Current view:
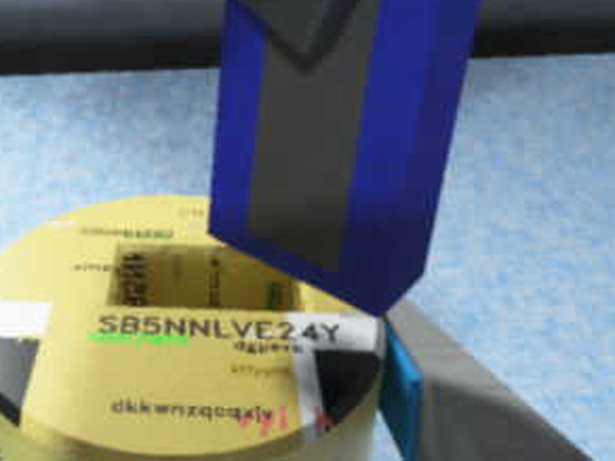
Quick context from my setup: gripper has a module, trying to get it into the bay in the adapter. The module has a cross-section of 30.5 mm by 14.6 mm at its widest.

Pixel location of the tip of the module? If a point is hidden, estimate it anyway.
(311, 260)

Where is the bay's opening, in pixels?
(208, 275)

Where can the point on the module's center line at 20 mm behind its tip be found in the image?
(327, 146)

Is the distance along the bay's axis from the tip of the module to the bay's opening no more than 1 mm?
No

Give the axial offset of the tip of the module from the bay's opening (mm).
12

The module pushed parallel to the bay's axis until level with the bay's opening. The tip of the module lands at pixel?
(306, 322)

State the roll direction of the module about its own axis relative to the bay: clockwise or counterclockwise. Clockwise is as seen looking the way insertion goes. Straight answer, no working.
Clockwise

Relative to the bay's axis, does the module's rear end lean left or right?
Right

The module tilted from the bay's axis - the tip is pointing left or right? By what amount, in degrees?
3° left

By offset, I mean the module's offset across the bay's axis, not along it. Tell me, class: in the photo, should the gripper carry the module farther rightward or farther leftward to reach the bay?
It should carry it farther leftward.

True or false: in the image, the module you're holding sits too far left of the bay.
False

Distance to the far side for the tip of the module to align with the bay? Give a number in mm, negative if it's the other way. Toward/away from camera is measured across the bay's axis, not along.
+10

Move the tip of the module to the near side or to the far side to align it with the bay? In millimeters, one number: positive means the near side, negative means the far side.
-10
